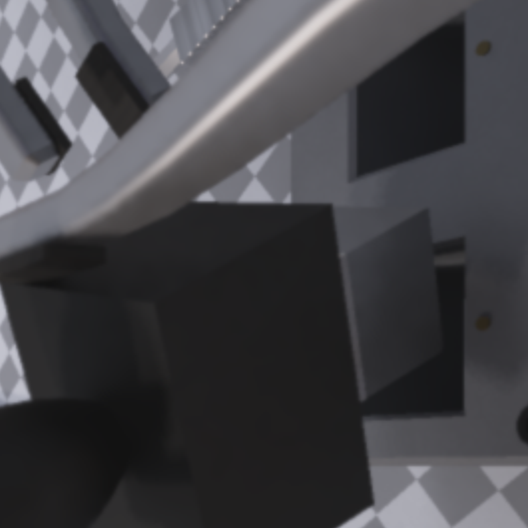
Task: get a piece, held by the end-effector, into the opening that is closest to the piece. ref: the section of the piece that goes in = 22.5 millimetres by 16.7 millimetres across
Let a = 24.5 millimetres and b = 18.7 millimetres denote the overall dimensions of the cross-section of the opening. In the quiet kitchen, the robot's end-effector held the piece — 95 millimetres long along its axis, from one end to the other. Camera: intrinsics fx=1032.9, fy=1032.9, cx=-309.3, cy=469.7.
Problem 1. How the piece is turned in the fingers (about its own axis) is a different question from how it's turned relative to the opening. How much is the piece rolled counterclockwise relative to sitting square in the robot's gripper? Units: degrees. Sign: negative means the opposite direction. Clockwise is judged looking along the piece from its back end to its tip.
-16

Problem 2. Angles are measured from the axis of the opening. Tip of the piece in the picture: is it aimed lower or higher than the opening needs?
higher

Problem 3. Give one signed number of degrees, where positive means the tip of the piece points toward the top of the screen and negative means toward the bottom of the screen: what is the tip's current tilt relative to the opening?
27

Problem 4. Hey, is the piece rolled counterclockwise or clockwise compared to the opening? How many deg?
16° clockwise

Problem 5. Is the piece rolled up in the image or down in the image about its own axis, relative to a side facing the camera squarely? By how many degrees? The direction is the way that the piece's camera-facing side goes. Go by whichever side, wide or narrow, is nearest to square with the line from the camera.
33° down

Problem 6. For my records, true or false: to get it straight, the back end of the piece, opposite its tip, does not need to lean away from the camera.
False

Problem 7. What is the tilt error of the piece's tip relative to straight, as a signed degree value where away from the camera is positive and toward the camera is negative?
+6°

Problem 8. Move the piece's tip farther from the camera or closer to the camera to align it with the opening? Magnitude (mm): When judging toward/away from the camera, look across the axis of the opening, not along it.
0.6 mm farther

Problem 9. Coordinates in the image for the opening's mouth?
(402, 334)

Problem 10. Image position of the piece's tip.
(383, 274)

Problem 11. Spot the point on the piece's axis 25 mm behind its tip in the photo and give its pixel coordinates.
(260, 346)

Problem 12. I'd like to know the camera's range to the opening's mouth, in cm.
19.6 cm

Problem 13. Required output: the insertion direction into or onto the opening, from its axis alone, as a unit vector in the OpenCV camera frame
[0.98, 0.00, 0.22]

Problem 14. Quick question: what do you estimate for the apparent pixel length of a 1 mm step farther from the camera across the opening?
5.7

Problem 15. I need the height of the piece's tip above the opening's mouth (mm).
6.0

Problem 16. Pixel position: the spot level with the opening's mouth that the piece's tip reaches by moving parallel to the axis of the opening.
(416, 275)

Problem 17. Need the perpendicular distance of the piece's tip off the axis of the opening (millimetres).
9.0
